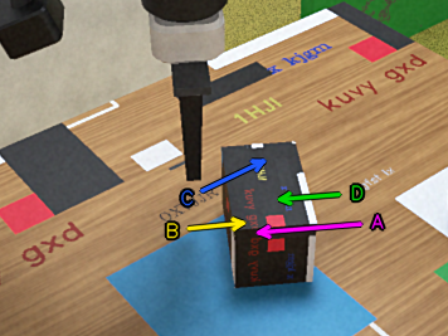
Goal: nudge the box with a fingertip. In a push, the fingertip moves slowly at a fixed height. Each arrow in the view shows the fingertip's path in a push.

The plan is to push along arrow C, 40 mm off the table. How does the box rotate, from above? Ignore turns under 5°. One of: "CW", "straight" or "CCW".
CW
